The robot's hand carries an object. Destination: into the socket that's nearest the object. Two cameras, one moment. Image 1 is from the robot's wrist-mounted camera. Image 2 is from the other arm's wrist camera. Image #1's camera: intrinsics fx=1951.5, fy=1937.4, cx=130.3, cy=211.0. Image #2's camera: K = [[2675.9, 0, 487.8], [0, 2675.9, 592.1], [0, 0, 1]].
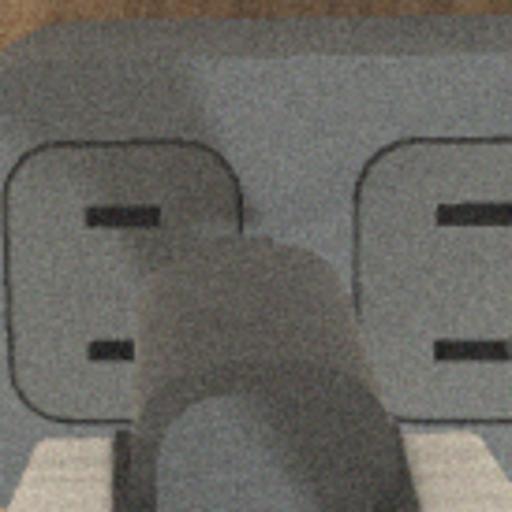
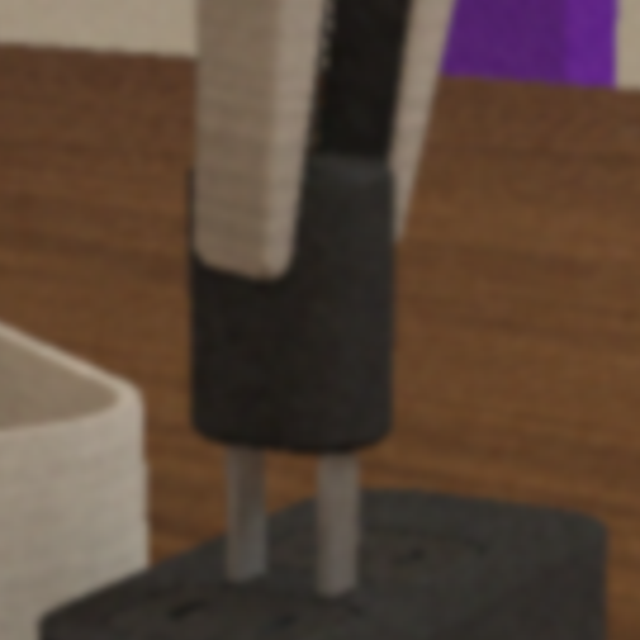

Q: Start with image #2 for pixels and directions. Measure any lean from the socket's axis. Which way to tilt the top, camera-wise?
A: Toward the camera.
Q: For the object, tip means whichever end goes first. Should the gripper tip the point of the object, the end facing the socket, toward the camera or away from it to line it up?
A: Away from it
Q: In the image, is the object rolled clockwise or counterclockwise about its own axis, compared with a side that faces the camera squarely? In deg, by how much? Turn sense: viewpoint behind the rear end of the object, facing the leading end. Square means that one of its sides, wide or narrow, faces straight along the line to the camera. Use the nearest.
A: clockwise, 32°
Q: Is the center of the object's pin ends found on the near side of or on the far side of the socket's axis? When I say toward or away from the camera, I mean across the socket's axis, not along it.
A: far side
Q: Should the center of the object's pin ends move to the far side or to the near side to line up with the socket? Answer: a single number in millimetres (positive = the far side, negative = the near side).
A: -7
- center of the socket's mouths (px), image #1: (123, 284)
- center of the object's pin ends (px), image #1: (235, 311)
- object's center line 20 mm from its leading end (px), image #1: (245, 384)
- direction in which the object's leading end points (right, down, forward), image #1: [0.01, -0.24, 0.97]
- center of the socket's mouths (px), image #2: (231, 617)
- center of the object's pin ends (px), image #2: (291, 585)
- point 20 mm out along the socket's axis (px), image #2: (225, 450)
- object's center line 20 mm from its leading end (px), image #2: (291, 420)
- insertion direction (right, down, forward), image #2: [0.00, 0.96, 0.29]
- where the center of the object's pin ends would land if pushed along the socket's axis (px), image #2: (291, 597)
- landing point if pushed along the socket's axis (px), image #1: (236, 306)
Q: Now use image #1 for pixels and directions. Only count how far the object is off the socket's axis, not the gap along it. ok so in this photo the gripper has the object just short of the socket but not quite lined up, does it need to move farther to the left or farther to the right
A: farther to the left
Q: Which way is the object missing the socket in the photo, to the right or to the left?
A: It's missing it to the right.
